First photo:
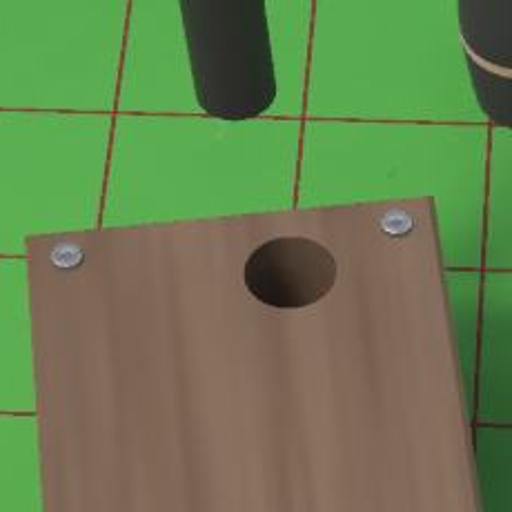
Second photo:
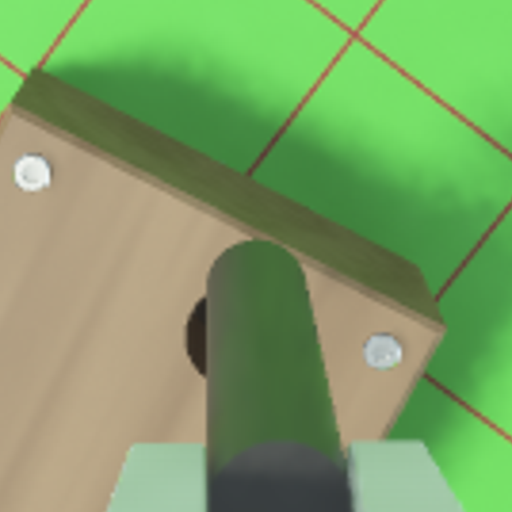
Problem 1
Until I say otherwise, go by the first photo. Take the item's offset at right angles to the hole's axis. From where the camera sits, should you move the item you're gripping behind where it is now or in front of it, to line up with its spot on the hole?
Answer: In front

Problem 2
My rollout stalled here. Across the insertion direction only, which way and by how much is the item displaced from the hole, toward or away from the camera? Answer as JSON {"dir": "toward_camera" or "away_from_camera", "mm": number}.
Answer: {"dir": "away_from_camera", "mm": 9.8}

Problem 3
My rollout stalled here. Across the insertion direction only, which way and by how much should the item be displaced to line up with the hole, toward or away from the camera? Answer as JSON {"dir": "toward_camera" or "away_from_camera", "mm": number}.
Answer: {"dir": "toward_camera", "mm": 9.8}

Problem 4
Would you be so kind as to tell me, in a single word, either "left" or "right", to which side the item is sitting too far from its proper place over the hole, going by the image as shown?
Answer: left

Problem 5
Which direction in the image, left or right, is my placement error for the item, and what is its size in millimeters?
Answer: Left, 3.3 mm
